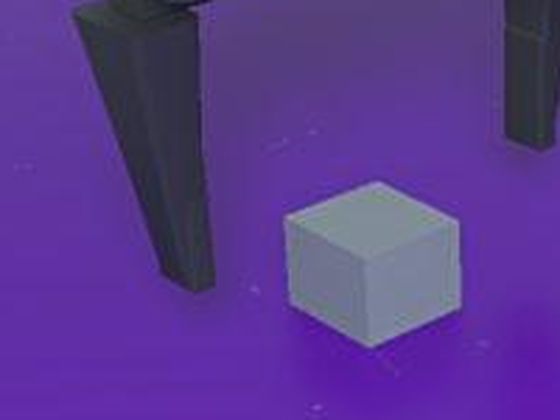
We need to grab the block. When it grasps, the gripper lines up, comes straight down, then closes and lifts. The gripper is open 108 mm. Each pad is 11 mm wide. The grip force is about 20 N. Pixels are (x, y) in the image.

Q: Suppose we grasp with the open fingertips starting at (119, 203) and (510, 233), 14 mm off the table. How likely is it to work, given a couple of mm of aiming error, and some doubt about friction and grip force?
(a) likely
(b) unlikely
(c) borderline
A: b
